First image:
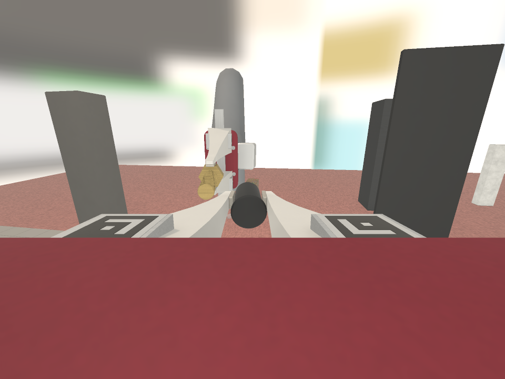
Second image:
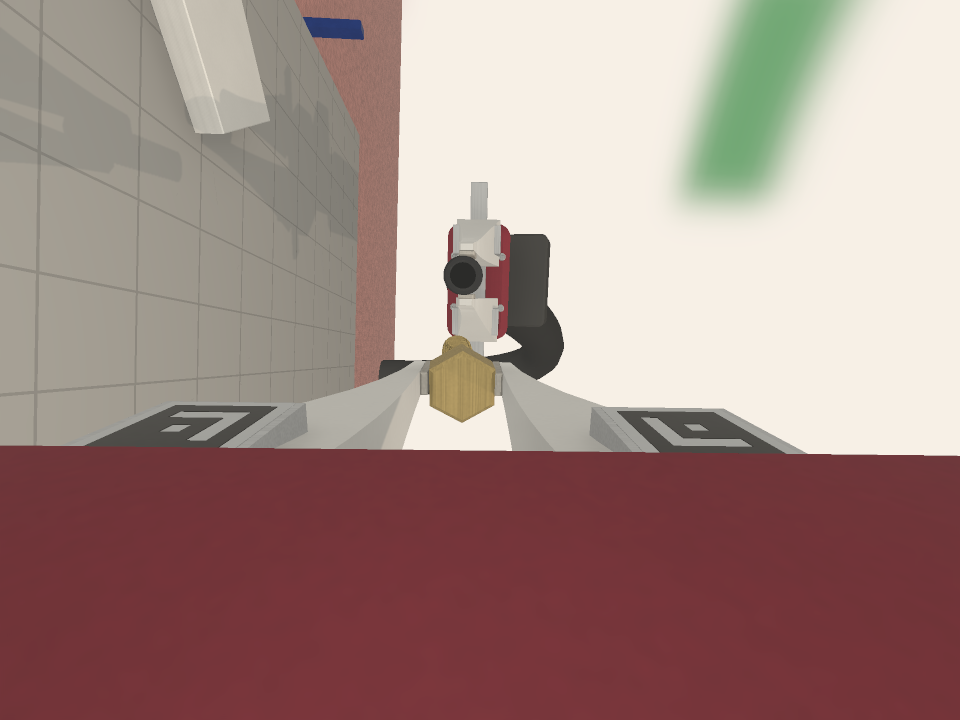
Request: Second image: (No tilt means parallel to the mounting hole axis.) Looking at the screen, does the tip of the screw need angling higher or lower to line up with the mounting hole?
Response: Lower
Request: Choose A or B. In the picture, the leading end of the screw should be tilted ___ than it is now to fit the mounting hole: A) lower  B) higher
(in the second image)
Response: A
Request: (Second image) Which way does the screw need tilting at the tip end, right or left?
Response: Right
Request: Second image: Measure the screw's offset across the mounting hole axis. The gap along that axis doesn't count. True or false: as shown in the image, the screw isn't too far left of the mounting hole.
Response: False
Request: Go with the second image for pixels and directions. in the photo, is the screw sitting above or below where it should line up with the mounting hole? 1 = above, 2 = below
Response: 2
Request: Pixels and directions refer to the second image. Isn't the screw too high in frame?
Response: No
